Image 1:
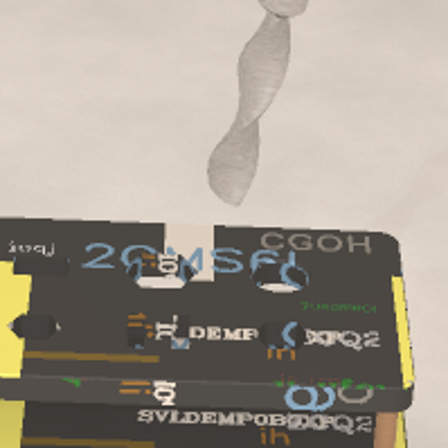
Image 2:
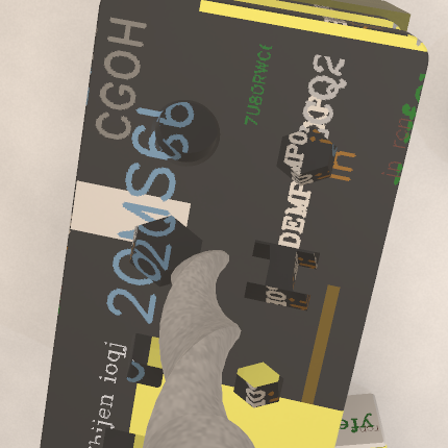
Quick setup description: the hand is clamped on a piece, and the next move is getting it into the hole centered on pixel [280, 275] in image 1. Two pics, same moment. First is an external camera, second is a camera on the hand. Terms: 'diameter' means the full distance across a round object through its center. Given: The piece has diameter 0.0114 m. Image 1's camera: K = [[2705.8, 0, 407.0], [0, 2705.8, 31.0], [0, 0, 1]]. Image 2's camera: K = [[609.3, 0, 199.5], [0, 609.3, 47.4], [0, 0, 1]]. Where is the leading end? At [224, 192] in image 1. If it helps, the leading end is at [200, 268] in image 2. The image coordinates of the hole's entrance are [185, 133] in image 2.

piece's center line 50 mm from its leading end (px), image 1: [278, 13]
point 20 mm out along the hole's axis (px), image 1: [285, 203]
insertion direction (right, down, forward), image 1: [-0.08, 0.90, 0.44]
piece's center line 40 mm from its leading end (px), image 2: [200, 394]
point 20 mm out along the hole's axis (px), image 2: [172, 166]
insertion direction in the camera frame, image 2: [0.10, -0.18, 0.98]
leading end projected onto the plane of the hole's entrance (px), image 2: [212, 203]
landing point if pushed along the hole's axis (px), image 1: [218, 291]

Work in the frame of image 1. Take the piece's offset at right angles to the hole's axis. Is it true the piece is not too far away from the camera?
Yes

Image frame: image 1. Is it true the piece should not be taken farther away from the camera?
No

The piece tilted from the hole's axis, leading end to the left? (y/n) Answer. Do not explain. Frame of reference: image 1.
yes

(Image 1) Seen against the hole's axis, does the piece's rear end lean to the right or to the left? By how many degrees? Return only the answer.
right, 11°

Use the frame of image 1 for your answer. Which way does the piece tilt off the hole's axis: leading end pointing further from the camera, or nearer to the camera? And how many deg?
further, 4°

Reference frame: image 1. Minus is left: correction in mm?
15 mm

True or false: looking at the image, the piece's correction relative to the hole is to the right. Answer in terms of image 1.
True
